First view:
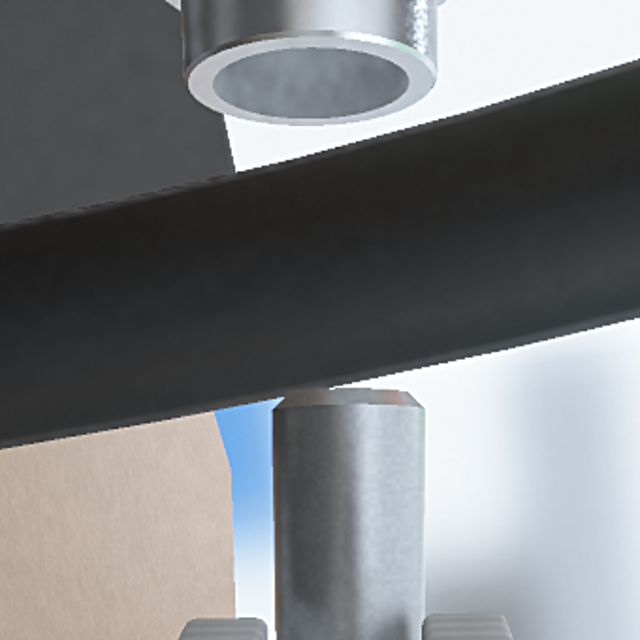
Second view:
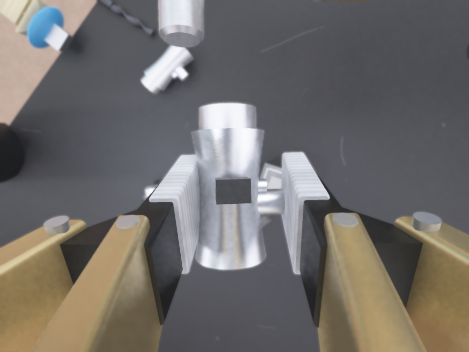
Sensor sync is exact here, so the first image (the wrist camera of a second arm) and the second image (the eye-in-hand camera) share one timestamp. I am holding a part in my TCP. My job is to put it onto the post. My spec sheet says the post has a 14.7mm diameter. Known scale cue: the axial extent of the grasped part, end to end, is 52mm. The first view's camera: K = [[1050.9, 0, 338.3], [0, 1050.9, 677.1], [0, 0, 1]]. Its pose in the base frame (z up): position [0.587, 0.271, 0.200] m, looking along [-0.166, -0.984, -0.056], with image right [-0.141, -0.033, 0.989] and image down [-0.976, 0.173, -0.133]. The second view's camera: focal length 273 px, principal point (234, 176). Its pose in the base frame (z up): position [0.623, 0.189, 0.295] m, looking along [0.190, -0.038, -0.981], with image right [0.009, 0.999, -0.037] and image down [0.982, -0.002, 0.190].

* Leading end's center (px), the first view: (311, 86)
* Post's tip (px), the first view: (348, 394)
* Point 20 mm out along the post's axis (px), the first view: (347, 170)
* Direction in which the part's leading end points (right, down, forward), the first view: [0.02, 0.98, 0.19]
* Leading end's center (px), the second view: (227, 108)
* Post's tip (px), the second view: (181, 40)
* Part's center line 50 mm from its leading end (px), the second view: (230, 250)
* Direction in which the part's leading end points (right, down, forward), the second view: [-0.02, -1.00, -0.07]
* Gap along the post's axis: 22.0 mm
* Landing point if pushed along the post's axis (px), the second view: (226, 42)
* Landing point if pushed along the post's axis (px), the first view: (314, 377)
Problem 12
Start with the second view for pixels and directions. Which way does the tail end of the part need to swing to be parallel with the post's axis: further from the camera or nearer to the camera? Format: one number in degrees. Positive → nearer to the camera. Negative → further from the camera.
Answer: 1
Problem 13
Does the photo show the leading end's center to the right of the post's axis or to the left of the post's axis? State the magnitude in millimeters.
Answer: Right, 15.0 mm
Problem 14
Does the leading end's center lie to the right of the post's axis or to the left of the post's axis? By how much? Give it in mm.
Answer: Right, 15.0 mm
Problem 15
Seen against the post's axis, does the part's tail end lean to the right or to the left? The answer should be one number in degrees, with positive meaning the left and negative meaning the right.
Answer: -1
